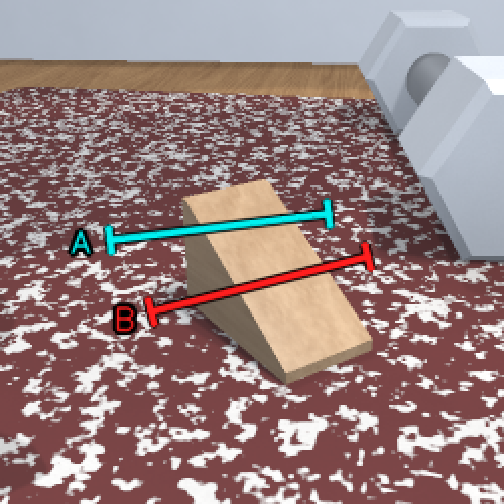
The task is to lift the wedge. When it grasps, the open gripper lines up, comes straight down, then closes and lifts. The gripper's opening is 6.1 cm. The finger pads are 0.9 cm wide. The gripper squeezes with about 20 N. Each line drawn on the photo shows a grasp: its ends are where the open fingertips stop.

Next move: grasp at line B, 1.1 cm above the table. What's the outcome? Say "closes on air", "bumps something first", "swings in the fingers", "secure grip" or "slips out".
secure grip
